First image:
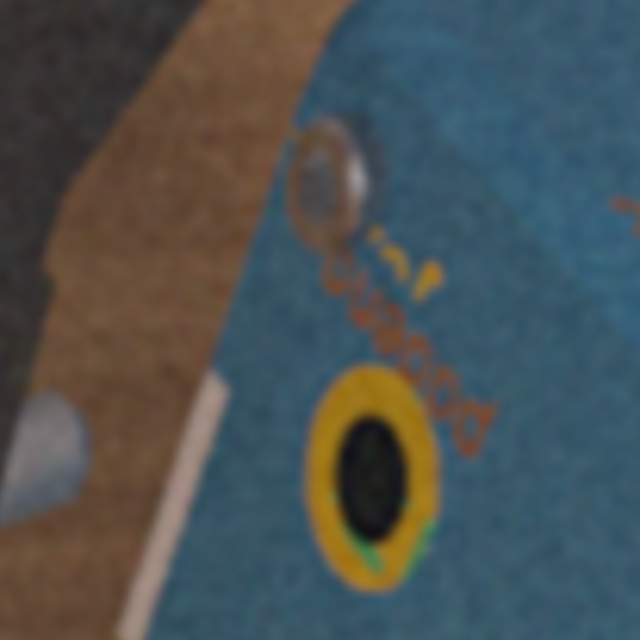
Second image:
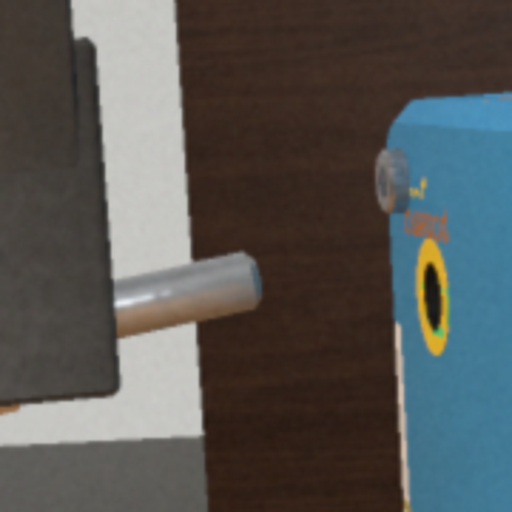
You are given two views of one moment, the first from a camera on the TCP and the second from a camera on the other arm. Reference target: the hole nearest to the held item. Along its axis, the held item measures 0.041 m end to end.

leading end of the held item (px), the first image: [72, 440]
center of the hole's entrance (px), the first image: [371, 479]
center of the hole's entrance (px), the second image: [433, 296]
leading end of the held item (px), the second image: [256, 278]
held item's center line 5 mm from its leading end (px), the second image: [186, 294]
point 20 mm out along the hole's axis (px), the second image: [143, 321]
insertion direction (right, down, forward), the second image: [0.98, -0.10, 0.15]
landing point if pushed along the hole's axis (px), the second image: [415, 265]
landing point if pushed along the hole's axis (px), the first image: [332, 367]
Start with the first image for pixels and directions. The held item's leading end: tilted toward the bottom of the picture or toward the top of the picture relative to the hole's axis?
up
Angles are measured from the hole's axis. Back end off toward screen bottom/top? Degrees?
Toward screen bottom, 5.2°
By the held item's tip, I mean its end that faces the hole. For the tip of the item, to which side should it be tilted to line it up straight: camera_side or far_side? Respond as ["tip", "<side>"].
["tip", "far_side"]
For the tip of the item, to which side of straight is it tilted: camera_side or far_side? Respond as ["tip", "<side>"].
["tip", "camera_side"]
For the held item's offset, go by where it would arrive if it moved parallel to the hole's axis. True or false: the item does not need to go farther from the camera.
True
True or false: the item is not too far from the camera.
False
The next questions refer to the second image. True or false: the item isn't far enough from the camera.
False
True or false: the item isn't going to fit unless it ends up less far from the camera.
True
